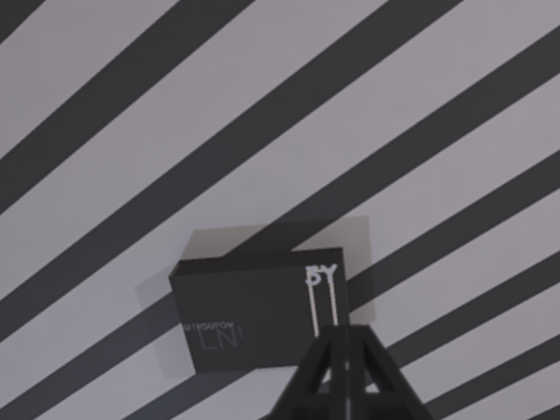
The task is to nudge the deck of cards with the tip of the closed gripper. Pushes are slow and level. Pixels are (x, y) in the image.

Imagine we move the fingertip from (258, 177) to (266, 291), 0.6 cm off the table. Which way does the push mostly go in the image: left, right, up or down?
down

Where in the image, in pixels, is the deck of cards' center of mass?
(267, 311)

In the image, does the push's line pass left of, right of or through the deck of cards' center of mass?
Through it

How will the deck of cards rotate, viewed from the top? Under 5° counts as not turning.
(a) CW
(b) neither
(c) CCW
b
